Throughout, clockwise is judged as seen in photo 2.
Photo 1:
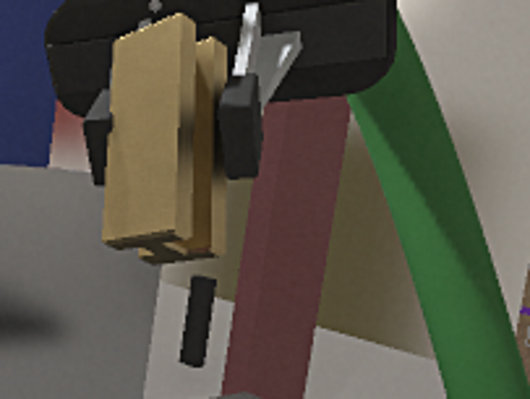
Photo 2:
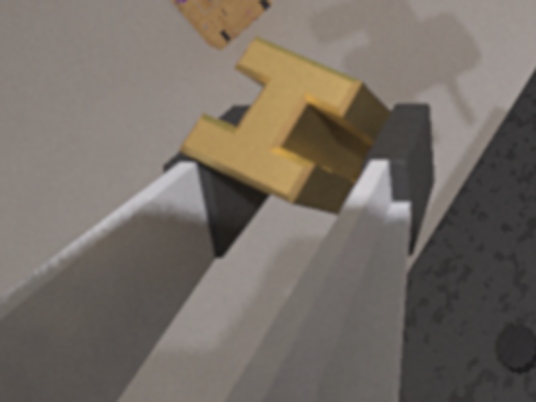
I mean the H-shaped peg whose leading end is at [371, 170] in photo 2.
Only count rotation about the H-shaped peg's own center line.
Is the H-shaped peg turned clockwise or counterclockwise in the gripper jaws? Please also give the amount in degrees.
Clockwise, 24°
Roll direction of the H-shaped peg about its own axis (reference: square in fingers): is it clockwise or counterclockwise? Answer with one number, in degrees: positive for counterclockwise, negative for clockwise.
-24
